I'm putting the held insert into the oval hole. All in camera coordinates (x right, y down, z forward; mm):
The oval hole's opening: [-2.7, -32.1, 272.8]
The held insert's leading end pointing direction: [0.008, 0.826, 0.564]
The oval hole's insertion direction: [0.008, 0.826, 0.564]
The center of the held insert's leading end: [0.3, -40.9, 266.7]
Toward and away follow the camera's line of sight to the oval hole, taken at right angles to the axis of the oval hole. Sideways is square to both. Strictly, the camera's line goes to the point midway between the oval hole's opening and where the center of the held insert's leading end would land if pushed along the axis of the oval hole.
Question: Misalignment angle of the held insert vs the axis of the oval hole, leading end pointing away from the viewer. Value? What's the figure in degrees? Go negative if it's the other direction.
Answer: 0.0
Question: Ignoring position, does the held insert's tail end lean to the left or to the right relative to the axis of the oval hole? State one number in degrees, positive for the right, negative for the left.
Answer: 0.0
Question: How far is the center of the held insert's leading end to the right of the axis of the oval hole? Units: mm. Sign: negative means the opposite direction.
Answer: 3.1
